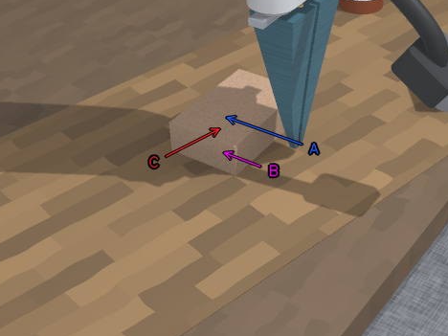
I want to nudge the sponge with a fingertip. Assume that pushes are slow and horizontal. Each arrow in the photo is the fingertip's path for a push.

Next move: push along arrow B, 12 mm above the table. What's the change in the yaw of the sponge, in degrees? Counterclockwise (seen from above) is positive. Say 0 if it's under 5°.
-13
